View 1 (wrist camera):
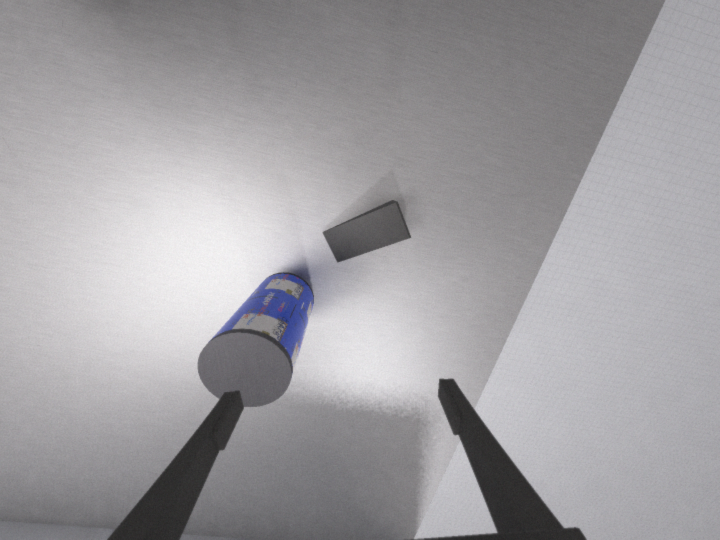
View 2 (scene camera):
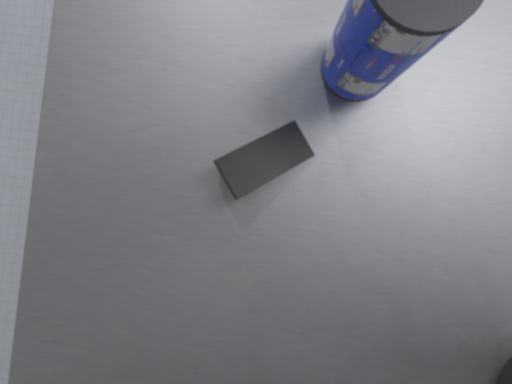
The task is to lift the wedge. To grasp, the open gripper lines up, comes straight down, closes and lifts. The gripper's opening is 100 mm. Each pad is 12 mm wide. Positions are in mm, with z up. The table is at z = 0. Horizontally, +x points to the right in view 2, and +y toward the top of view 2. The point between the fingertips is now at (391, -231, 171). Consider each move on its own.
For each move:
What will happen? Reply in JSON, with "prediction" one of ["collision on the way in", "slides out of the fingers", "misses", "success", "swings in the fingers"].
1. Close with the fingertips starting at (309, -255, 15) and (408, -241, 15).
{"prediction": "misses"}
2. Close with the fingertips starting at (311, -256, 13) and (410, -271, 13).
{"prediction": "slides out of the fingers"}
